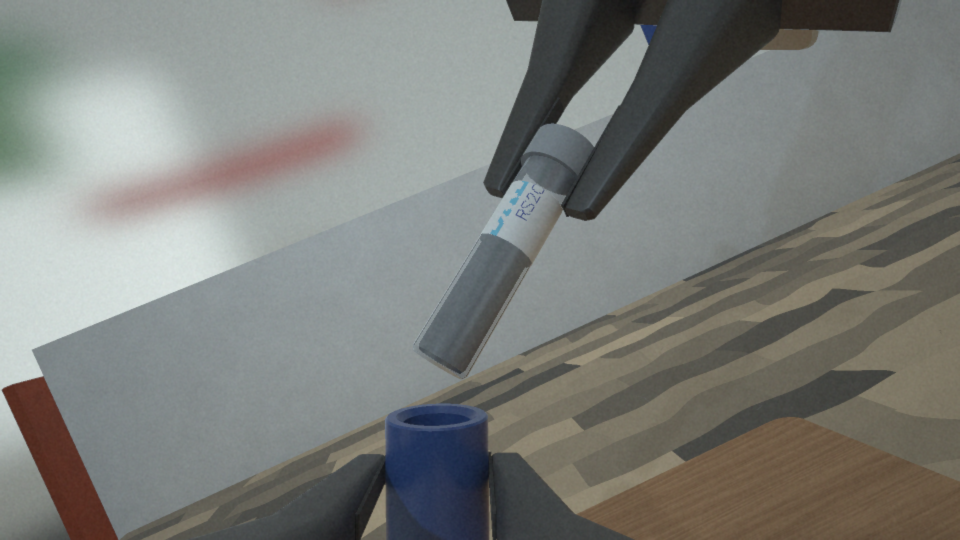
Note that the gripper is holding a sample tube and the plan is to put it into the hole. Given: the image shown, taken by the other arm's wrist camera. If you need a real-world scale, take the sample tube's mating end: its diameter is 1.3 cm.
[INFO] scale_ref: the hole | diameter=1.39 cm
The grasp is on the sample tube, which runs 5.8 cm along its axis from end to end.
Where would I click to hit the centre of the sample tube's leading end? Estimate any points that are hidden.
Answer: (437, 364)
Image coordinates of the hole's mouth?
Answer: (437, 414)
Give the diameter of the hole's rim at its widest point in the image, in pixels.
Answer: 68 px
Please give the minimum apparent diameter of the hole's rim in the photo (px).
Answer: 17 px
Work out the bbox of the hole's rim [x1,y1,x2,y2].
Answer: [403, 406, 470, 423]
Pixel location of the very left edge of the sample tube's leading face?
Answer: (413, 350)
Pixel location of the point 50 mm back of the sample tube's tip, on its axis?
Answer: (550, 174)
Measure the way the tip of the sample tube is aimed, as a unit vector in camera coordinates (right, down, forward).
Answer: [-0.50, 0.83, -0.25]
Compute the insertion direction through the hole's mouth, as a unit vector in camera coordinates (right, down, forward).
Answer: [0.01, 1.00, -0.03]
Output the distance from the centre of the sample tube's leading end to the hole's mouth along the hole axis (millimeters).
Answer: 10.2 mm
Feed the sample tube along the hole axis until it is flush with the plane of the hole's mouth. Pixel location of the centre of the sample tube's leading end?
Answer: (437, 415)
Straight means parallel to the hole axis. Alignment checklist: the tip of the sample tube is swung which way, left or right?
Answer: left
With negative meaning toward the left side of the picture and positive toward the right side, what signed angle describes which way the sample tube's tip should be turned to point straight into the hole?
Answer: +32°
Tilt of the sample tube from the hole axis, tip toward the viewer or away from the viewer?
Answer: toward
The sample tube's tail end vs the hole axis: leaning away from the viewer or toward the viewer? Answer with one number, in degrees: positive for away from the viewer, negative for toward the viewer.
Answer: 13
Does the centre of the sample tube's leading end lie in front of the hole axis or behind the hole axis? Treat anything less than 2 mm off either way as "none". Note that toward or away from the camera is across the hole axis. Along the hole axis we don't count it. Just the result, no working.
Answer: none
